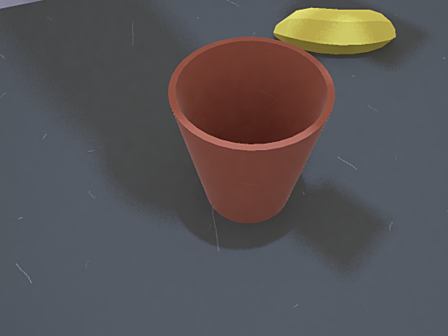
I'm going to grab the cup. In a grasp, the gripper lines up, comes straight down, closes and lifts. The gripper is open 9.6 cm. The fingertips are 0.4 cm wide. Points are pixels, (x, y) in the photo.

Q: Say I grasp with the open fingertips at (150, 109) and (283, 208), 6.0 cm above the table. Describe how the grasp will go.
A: It slips out as the fingers close.
